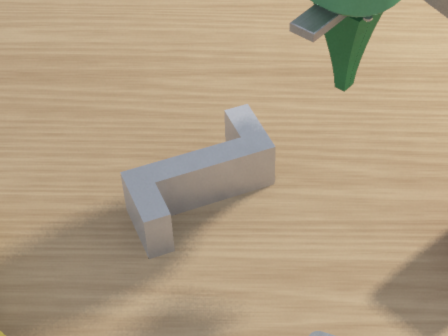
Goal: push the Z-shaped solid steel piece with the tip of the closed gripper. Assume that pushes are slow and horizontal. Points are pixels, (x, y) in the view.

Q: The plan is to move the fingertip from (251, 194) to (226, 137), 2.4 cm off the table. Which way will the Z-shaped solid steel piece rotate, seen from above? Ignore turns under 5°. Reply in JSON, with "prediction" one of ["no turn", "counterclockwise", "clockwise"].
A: {"prediction": "counterclockwise"}
